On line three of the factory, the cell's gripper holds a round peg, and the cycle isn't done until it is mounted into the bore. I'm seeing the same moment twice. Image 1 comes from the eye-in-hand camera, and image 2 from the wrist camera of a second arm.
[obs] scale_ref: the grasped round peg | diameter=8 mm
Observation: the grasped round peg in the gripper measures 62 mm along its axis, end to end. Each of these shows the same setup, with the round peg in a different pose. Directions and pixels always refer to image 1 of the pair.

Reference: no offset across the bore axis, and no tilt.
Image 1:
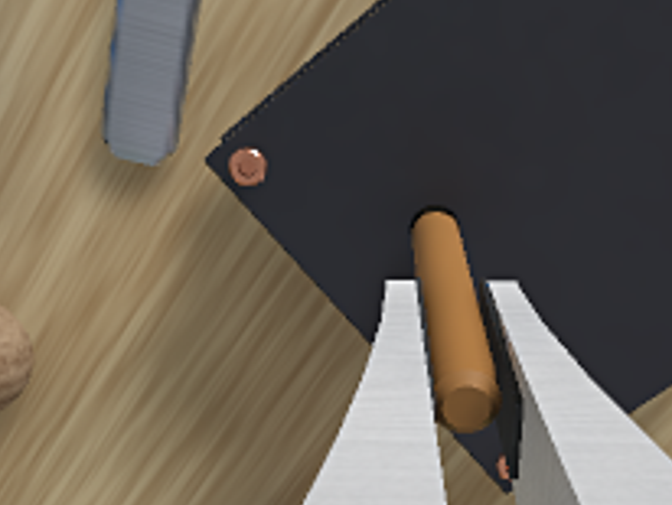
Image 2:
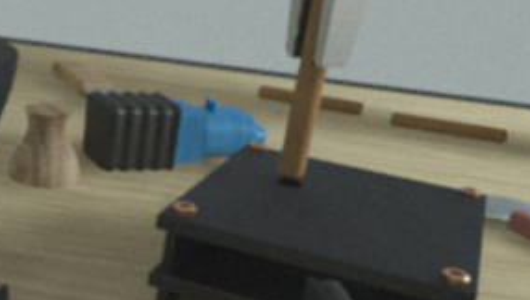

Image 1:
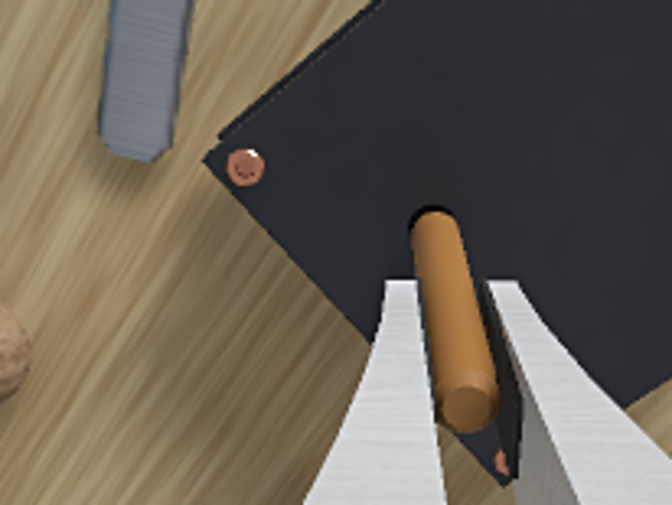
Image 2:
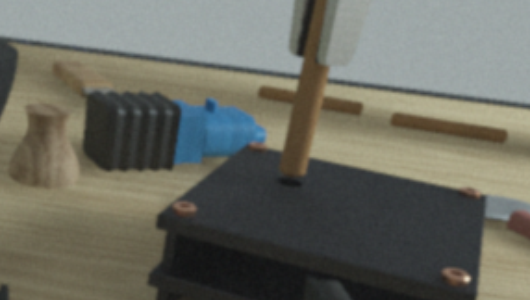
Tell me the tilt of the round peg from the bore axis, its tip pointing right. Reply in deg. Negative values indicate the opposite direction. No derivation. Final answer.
0

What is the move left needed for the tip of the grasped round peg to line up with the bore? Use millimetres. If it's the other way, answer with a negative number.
0.3

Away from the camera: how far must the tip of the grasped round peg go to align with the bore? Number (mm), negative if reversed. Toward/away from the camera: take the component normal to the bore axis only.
0.0

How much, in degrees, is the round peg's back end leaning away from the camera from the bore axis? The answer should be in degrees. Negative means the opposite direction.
-2
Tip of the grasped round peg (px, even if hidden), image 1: [435, 232]
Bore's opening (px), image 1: [432, 228]
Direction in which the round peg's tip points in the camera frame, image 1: [0.00, -0.40, 0.92]

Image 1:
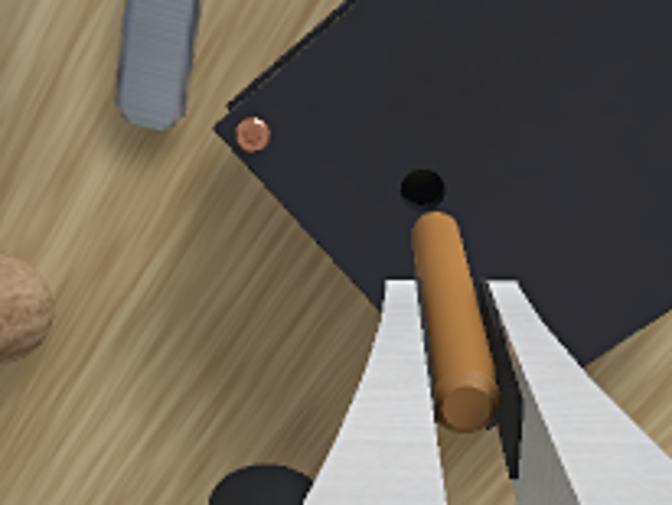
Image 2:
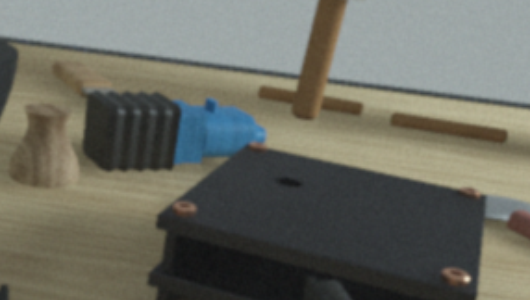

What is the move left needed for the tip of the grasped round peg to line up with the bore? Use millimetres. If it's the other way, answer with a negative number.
1.0

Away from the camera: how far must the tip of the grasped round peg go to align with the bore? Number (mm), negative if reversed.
-0.8

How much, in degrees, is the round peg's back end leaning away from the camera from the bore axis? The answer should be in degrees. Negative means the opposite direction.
-3
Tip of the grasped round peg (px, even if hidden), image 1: [435, 232]
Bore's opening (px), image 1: [422, 190]
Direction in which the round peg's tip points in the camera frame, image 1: [0.00, -0.40, 0.92]
